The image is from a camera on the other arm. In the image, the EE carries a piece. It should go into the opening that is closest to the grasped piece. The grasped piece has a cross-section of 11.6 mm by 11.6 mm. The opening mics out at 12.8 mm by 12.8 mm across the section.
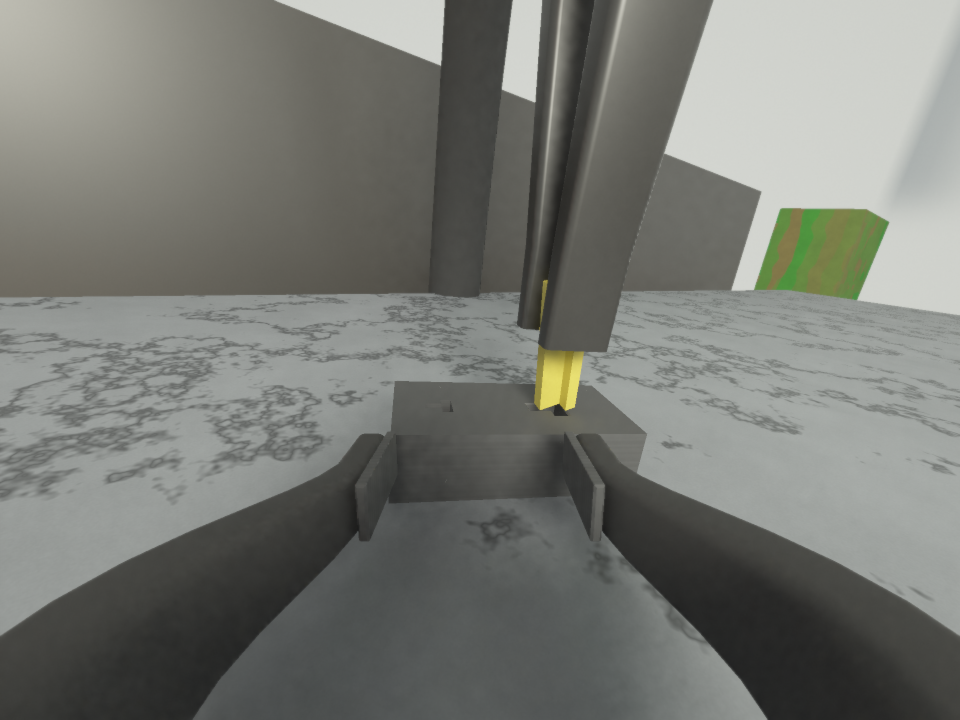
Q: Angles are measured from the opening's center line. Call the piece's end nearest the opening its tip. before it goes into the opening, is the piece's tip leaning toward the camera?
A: no
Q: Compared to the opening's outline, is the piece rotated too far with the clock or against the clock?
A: against
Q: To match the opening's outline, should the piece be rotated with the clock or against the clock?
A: with
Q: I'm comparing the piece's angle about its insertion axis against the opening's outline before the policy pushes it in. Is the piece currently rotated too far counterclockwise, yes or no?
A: Yes.
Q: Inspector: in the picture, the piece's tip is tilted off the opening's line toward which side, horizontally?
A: Right
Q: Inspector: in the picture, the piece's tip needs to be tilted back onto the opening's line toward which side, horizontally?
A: Left
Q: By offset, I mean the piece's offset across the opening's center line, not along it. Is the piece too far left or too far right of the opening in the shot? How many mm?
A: Right, 1.6 mm
